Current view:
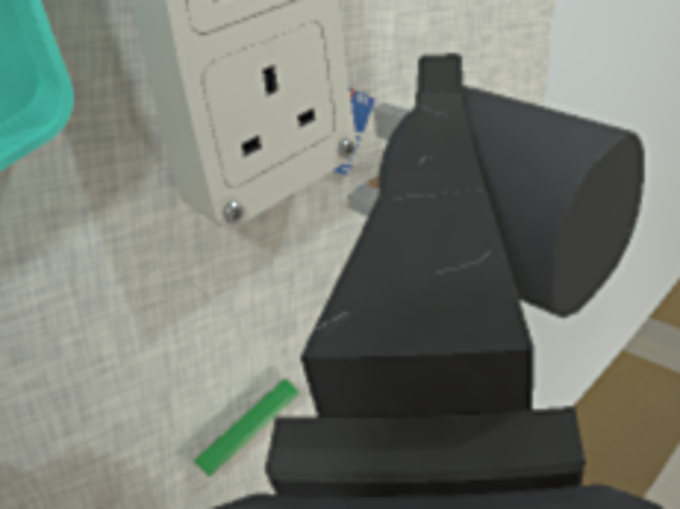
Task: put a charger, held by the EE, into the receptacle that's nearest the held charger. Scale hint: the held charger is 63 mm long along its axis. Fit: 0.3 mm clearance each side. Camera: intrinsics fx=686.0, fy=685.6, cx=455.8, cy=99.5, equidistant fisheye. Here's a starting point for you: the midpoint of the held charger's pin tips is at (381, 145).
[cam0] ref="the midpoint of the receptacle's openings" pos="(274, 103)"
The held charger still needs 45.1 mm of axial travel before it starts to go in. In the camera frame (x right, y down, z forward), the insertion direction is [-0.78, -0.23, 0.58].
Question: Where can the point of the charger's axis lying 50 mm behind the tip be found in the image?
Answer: (550, 206)
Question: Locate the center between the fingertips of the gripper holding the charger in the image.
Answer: (447, 160)
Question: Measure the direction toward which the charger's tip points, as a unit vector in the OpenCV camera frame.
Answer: [-0.78, -0.23, 0.58]
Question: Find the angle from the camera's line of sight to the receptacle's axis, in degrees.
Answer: 40°
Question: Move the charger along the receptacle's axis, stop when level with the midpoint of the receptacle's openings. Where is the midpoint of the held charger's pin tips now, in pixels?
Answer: (274, 104)
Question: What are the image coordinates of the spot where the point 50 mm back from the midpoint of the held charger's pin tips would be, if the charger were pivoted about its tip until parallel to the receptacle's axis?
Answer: (550, 206)
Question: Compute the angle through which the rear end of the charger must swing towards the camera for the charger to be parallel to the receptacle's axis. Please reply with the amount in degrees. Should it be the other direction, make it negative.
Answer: 0
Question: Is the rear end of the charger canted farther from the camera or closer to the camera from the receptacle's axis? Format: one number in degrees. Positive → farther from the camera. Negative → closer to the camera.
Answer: 0
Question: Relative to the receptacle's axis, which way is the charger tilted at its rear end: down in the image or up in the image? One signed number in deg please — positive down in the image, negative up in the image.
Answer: 0
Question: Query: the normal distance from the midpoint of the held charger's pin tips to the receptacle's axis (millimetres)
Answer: 0.3 mm
